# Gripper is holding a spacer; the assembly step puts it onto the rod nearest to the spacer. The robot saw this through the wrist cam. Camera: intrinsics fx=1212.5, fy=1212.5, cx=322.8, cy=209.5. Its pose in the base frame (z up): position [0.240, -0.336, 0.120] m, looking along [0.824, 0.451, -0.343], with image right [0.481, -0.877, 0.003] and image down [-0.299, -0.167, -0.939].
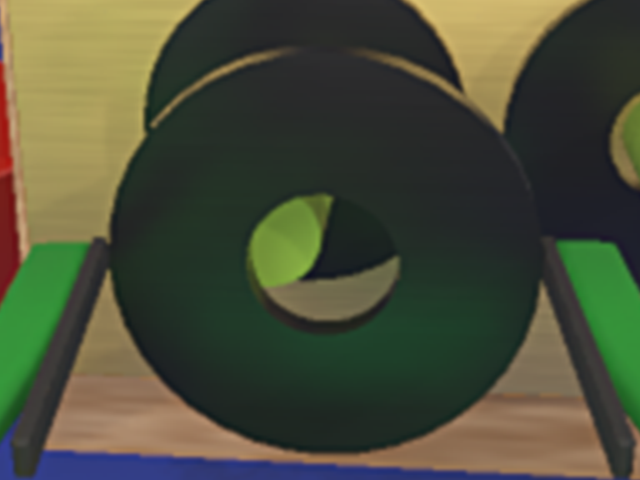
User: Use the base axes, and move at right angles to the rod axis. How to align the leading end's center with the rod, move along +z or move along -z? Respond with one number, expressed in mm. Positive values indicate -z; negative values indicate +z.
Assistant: -1.5

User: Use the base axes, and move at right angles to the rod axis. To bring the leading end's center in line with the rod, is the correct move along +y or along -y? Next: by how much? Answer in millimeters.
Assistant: +y, 6.9 mm

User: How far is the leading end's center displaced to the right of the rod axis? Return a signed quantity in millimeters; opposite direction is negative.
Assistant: 7.6

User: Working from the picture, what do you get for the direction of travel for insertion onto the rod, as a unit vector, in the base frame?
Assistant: [0.92, 0.40, 0.00]

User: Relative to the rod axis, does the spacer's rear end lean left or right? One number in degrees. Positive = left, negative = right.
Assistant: -1

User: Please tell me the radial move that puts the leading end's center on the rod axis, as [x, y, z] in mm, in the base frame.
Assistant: [-3.0, 6.9, 1.5]
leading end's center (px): (325, 253)
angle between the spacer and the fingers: 6°
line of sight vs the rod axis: 23°
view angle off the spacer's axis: 23°
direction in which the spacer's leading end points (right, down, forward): [0.08, -0.35, 0.93]
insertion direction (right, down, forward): [0.09, -0.34, 0.94]
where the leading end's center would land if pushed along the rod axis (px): (326, 249)
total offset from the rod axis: 7.7 mm
